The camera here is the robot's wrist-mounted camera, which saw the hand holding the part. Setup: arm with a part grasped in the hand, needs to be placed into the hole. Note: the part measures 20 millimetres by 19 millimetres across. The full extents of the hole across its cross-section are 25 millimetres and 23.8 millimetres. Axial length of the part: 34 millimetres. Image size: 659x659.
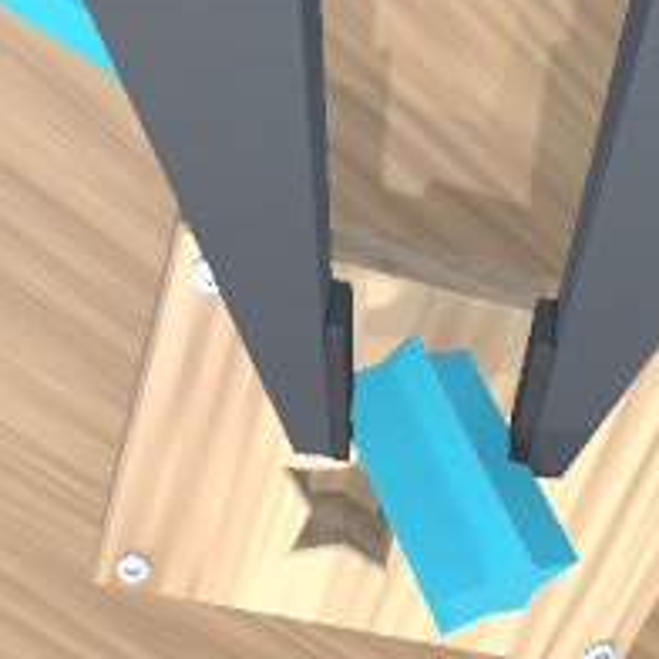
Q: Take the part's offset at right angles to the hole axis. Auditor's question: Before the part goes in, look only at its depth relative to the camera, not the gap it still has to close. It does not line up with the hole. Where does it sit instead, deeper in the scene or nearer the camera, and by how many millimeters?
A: Nearer the camera, 25.3 mm
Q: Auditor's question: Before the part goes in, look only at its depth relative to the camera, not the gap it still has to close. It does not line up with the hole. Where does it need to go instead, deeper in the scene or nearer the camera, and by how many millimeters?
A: Deeper in the scene, 25.3 mm
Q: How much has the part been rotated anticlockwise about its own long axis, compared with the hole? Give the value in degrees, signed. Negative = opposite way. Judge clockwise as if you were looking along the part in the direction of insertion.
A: +13
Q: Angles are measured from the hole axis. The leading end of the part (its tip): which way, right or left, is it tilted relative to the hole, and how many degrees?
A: Left, 13°
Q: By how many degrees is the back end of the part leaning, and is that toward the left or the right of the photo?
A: 13°, toward the right.
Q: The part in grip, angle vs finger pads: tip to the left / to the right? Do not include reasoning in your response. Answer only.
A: Left
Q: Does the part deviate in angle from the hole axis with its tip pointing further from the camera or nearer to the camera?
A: Nearer
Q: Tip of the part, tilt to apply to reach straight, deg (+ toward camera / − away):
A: -30°
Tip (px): (396, 378)
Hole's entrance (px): (359, 508)
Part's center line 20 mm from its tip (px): (456, 500)
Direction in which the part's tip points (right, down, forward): [-0.37, -0.82, 0.44]
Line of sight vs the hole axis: 35 deg
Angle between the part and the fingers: 89 deg
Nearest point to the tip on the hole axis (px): (364, 536)
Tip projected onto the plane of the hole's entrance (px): (390, 354)
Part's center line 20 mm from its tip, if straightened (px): (415, 457)
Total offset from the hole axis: 26.7 mm
